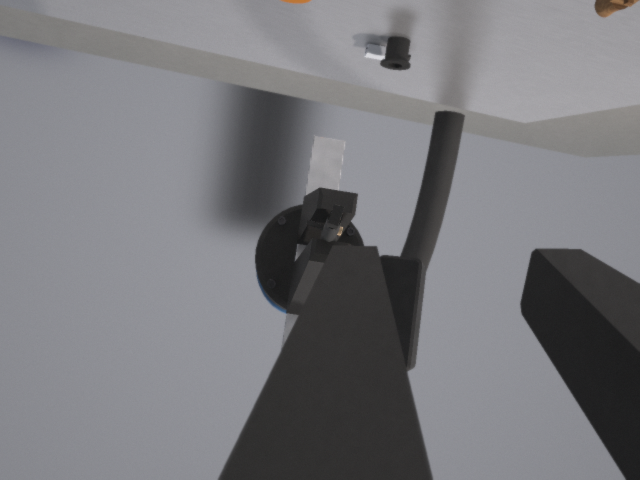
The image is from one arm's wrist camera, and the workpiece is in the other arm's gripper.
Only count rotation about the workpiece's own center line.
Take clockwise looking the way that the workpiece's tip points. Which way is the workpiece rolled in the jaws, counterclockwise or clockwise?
counterclockwise
